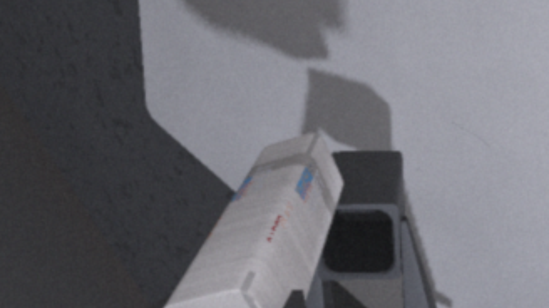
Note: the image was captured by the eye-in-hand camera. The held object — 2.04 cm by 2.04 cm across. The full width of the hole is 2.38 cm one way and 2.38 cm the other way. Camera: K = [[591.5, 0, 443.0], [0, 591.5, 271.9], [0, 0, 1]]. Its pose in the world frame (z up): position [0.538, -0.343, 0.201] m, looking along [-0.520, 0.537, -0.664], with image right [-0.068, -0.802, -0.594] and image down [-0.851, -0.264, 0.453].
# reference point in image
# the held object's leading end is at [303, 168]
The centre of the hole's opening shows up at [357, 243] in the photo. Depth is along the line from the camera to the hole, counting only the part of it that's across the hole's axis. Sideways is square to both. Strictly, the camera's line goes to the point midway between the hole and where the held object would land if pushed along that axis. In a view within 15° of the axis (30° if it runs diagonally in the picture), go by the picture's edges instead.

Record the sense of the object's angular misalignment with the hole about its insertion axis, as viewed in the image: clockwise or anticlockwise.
anticlockwise
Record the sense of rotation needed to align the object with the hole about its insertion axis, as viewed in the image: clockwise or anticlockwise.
clockwise
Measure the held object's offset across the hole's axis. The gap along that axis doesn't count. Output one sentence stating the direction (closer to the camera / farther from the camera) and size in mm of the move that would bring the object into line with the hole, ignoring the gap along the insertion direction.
Move it 20 mm farther from the camera.
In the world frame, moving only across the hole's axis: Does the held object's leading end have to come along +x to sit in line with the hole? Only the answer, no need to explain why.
No
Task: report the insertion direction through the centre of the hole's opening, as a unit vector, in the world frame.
[0.00, 0.62, -0.79]
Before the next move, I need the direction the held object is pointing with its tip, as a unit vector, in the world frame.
[0.08, 0.58, -0.81]
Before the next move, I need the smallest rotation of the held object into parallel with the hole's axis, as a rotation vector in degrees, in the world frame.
[3, 4, 3]
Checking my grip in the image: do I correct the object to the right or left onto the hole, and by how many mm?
Right, 23 mm
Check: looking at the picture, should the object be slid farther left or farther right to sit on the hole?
Farther right
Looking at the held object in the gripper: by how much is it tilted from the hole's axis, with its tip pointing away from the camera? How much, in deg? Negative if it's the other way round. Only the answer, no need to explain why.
-5
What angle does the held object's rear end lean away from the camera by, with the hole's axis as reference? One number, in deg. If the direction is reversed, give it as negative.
5
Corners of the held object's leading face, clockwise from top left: [257, 147], [320, 129], [346, 188], [287, 204]
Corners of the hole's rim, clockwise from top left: [317, 211], [390, 210], [394, 273], [325, 274]
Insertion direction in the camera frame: [-0.03, -0.52, 0.85]
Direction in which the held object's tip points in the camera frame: [0.02, -0.59, 0.81]
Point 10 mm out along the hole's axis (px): [354, 258]
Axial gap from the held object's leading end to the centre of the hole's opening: 2 mm
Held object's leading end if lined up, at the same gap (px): [356, 246]
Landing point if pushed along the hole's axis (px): [304, 166]
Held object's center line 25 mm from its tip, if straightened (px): [287, 202]
